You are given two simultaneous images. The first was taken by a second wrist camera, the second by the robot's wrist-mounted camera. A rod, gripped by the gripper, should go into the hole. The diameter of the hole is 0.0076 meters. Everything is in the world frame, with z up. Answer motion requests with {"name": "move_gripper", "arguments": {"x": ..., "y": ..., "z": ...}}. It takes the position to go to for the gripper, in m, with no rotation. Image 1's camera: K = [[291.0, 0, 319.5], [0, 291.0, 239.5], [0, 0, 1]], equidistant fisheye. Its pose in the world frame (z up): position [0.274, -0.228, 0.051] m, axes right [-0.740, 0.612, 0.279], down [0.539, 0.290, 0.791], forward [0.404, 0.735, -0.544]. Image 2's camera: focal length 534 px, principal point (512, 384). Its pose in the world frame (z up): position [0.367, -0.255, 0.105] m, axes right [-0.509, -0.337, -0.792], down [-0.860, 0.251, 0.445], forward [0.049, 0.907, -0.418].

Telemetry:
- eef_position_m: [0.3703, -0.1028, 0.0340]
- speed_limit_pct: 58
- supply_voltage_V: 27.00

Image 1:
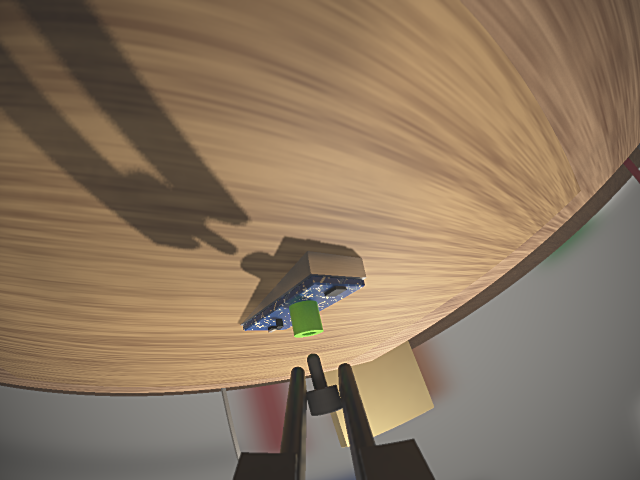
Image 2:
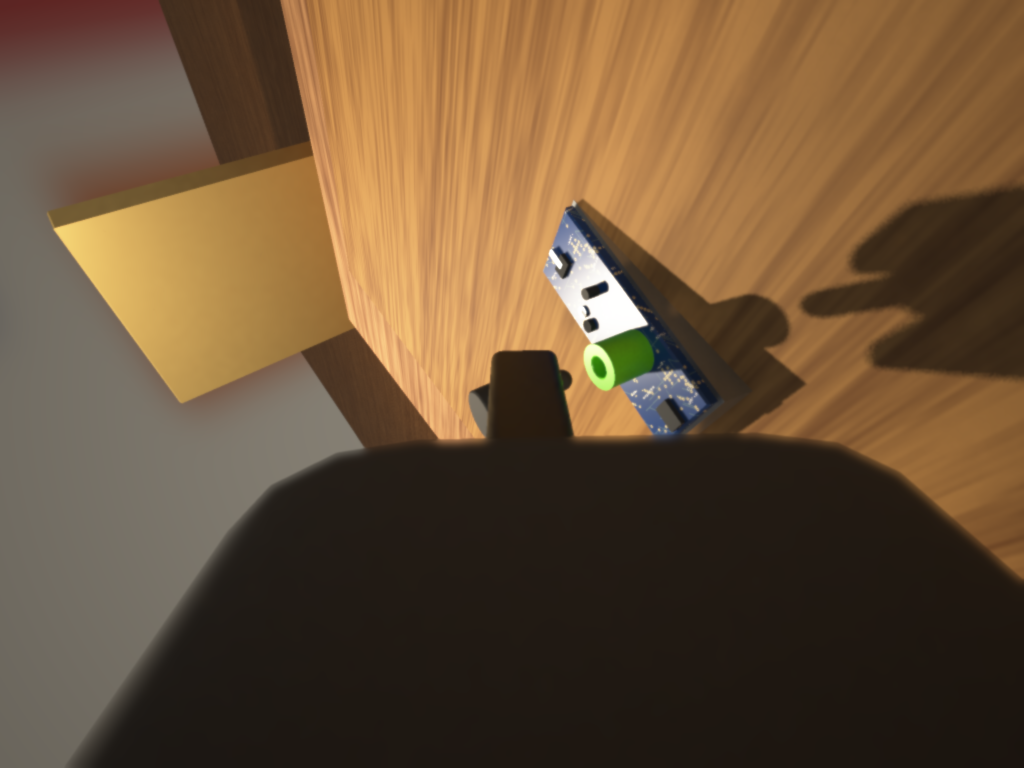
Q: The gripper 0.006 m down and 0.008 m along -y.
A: {"name": "move_gripper", "arguments": {"x": 0.3703, "y": -0.1108, "z": 0.0280}}

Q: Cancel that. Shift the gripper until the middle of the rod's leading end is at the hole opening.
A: {"name": "move_gripper", "arguments": {"x": 0.3680, "y": -0.1034, "z": 0.0234}}

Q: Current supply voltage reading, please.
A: 27.00 V
